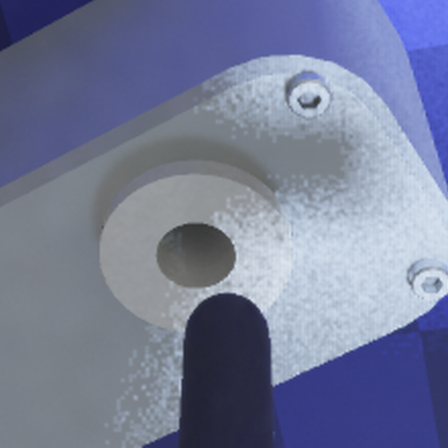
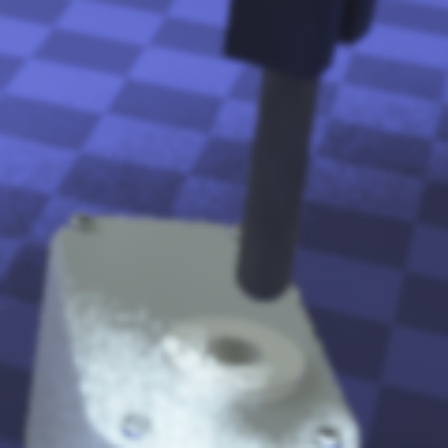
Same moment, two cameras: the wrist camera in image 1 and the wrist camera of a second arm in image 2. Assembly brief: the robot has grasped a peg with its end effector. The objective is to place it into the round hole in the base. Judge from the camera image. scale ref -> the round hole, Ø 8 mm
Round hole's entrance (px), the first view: [196, 256]
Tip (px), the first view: [227, 307]
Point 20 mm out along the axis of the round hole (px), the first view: [188, 423]
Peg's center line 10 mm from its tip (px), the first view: [226, 400]
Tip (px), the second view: [260, 299]
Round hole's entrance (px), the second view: [233, 351]
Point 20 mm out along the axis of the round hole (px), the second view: [256, 220]
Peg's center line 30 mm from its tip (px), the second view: [289, 90]
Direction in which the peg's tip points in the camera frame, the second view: [-0.06, 0.93, 0.36]
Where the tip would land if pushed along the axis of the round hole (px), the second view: [248, 367]
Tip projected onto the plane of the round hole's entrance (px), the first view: [227, 229]
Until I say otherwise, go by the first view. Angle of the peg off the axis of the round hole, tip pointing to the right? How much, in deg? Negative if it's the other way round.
0
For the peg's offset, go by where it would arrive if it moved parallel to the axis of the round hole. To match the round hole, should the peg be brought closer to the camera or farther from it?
Farther
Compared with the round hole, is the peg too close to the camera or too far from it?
Too close
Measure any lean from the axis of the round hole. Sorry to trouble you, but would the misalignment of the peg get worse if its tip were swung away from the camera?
No
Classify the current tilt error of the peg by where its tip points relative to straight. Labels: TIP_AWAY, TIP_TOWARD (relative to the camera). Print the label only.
TIP_TOWARD
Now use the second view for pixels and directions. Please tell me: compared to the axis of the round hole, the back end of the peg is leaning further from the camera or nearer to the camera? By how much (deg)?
Further, 1°
